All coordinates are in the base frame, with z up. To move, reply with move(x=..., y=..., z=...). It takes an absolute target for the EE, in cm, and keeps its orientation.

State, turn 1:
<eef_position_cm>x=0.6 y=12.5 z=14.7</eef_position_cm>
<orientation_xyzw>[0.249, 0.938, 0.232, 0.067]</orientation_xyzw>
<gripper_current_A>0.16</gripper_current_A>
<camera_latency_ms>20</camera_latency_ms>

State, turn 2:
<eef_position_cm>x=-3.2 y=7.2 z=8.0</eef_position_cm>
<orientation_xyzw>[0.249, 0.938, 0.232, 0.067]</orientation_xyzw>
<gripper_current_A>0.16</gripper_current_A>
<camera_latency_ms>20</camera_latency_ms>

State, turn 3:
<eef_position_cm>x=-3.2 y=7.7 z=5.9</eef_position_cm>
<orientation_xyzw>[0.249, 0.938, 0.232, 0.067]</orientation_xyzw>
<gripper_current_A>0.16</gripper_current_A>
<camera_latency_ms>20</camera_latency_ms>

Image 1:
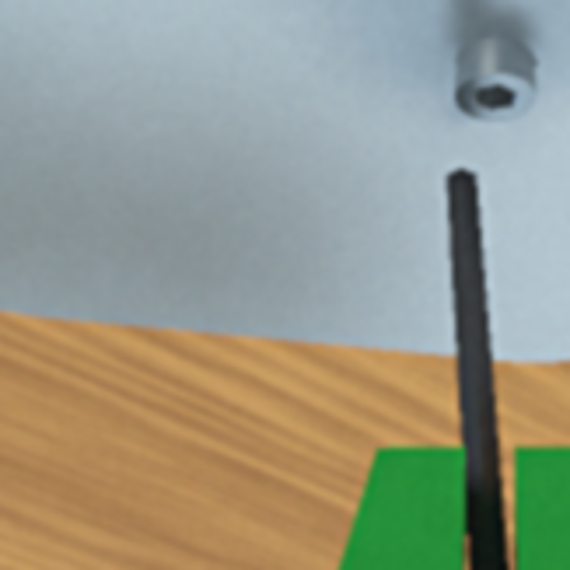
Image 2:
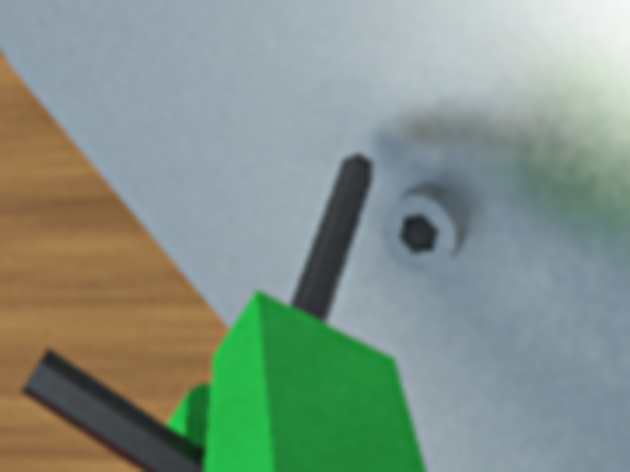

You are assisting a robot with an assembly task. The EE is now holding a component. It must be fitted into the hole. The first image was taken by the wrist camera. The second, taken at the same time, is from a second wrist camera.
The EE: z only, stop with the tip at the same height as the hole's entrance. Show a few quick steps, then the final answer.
Now at x=-3.2 y=7.7 z=5.9
Move by x=0.0 y=0.0 z=-0.4
x: -3.2 + 0.0 = -3.2
y: 7.7 + 0.0 = 7.7
z: 5.9 - 0.4 = 5.5
Answer: move(x=-3.2, y=7.7, z=5.5)
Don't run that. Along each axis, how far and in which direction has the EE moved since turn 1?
x=-3.8 y=-4.8 z=-8.8
